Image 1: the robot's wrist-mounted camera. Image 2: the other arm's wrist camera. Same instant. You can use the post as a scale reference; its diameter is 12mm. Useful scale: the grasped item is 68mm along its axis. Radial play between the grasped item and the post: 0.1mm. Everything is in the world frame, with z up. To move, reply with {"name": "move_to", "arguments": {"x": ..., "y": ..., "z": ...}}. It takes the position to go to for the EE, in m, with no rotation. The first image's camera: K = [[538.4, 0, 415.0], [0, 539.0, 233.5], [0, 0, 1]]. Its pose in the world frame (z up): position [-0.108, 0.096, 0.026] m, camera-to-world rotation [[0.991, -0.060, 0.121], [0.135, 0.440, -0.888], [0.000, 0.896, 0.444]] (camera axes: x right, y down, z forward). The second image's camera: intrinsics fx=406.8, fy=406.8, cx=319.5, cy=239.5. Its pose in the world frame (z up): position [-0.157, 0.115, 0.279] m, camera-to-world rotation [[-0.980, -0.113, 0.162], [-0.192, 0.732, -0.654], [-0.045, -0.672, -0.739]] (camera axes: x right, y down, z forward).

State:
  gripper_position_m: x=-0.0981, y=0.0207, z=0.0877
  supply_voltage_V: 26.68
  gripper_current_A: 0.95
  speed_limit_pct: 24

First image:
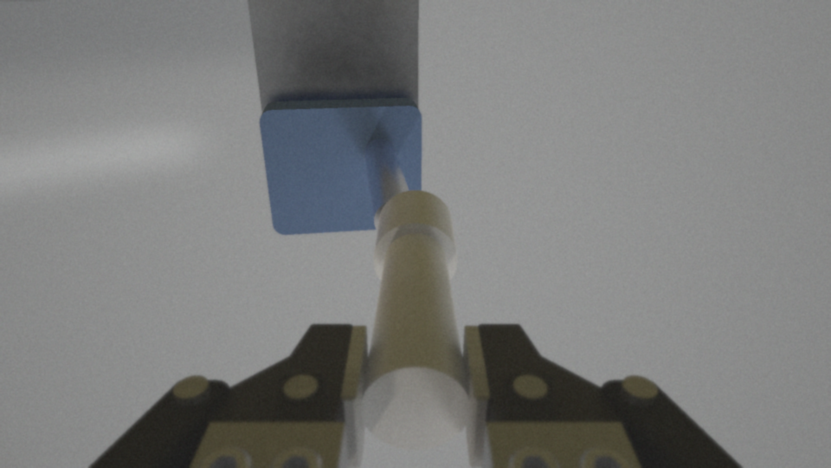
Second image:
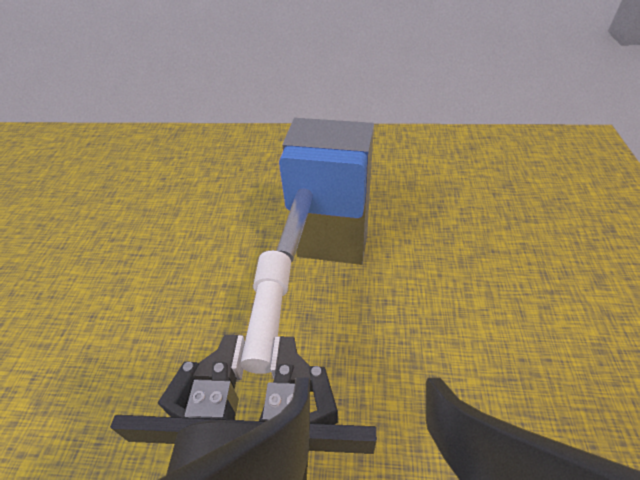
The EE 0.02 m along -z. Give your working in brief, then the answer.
Now at x=-0.0981, y=0.0207, z=0.0877
Move by x=0.0000, y=0.0000, z=-0.0200
x: -0.0981 + 0.0000 = -0.0981
y: 0.0207 + 0.0000 = 0.0207
z: 0.0877 - 0.0200 = 0.0677
Final answer: {"name": "move_to", "arguments": {"x": -0.0981, "y": 0.0207, "z": 0.0677}}
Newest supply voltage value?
26.68 V
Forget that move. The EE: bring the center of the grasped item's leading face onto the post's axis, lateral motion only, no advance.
{"name": "move_to", "arguments": {"x": -0.1030, "y": 0.0207, "z": 0.0879}}
